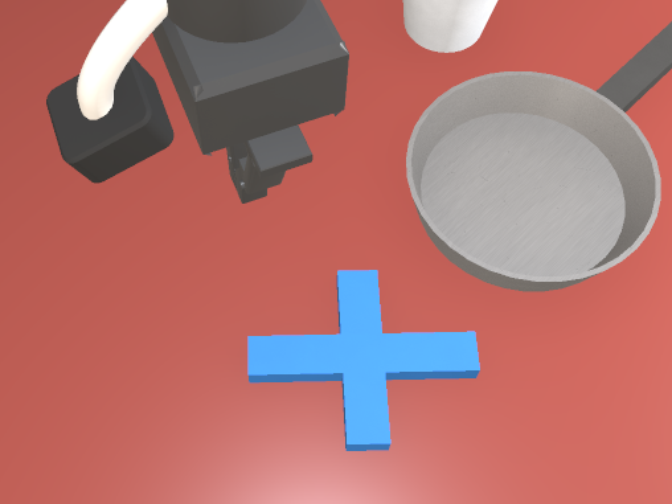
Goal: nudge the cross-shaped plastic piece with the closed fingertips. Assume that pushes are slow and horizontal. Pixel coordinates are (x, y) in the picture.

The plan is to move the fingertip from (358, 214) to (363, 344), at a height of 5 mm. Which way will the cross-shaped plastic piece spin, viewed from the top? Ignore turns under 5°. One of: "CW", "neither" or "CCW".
neither
